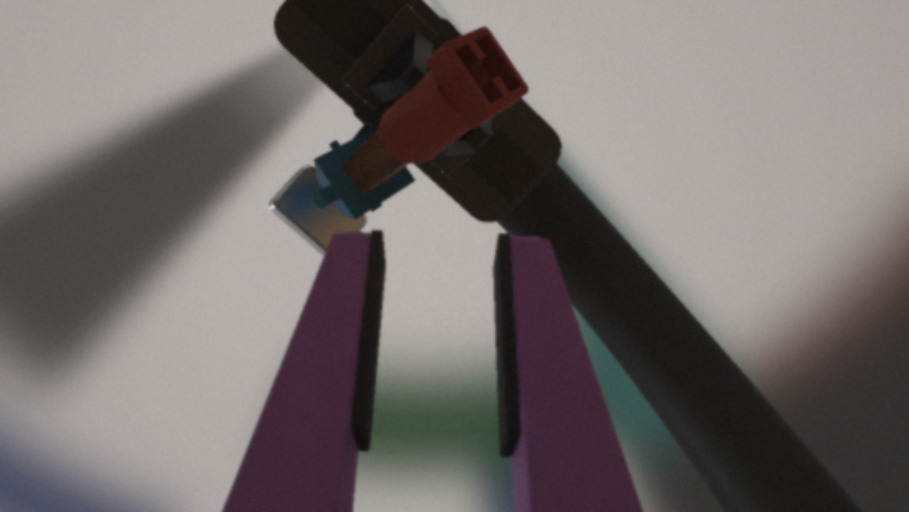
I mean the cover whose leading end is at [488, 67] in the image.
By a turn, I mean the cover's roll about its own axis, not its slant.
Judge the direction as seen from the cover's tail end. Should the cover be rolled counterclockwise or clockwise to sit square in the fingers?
clockwise

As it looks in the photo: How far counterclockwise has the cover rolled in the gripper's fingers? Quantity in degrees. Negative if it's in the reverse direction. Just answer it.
-19

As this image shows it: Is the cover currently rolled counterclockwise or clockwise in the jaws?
clockwise
